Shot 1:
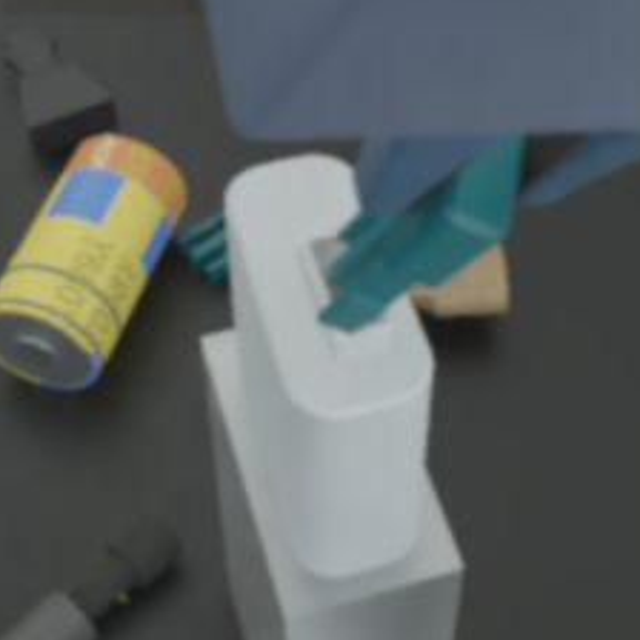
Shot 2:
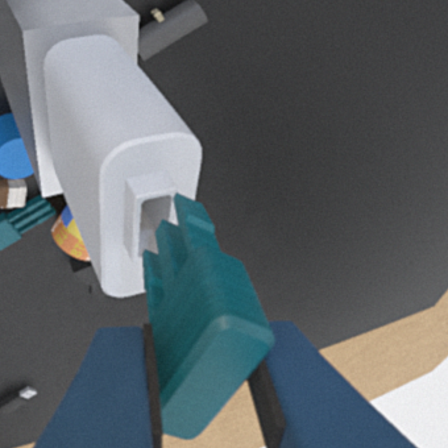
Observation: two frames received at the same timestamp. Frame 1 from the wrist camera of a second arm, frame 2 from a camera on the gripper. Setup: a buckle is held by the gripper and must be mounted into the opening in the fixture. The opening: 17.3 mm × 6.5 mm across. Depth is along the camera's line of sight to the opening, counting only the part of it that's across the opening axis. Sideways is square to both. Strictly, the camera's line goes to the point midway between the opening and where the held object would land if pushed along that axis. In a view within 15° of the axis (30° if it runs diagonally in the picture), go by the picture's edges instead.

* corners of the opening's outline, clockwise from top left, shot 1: (306,241), (348,231), (384,320), (340,331)
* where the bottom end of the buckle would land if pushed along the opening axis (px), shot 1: (345,304)
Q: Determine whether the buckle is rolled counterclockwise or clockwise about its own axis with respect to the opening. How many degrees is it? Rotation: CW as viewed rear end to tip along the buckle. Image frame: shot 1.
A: clockwise, 27 deg
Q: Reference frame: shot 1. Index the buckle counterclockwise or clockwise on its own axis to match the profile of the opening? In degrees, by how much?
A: counterclockwise, 27 deg
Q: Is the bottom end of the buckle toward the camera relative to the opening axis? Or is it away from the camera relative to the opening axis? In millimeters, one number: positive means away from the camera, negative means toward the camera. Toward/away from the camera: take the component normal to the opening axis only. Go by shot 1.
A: -4.4
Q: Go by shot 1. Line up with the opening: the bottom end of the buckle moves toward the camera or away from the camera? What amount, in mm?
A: away, 4.4 mm
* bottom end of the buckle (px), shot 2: (171,230)
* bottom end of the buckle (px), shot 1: (345,282)
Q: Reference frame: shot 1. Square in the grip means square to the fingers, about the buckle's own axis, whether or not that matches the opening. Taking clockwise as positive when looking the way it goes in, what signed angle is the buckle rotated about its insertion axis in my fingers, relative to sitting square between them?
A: 27°
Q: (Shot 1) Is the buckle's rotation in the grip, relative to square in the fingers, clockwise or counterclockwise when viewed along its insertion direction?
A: Clockwise
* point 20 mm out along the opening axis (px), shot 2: (194,303)
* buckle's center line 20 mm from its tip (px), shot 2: (184,285)
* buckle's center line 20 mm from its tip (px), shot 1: (406,229)
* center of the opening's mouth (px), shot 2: (154,228)
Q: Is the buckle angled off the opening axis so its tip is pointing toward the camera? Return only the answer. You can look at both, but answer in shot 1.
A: no
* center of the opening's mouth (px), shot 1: (344,280)
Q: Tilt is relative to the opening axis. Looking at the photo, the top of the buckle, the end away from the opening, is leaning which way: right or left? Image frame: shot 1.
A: right
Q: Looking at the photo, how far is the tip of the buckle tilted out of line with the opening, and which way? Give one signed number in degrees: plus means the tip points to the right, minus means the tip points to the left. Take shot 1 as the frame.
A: -23°
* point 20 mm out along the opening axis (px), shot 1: (345,190)
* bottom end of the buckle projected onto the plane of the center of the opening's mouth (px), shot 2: (161,212)
